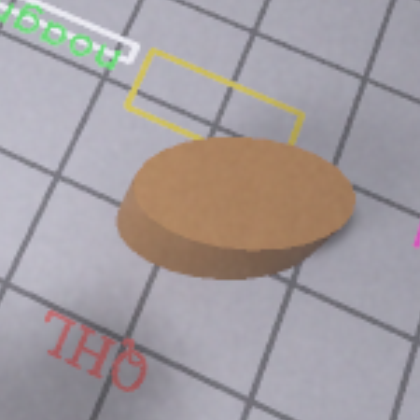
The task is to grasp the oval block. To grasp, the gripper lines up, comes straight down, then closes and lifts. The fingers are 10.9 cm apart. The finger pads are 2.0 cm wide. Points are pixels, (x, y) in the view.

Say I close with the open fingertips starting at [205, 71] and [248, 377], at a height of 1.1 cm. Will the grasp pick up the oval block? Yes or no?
Yes
